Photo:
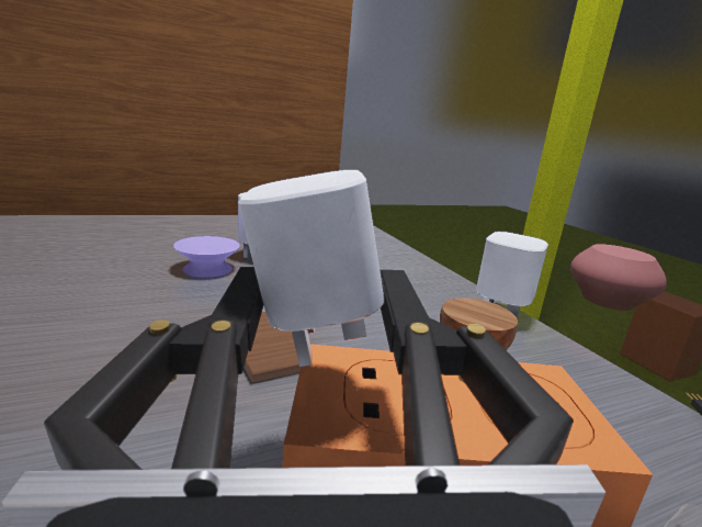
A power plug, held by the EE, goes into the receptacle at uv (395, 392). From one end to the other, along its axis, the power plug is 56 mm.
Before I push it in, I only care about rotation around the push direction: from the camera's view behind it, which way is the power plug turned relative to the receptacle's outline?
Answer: Counterclockwise

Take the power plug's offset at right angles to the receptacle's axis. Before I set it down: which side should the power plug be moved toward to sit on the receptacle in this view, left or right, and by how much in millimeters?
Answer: Right, 24.1 millimeters

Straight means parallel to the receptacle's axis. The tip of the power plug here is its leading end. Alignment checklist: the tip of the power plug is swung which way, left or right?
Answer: right

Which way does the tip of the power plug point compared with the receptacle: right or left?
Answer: Right

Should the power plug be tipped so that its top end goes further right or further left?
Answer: right
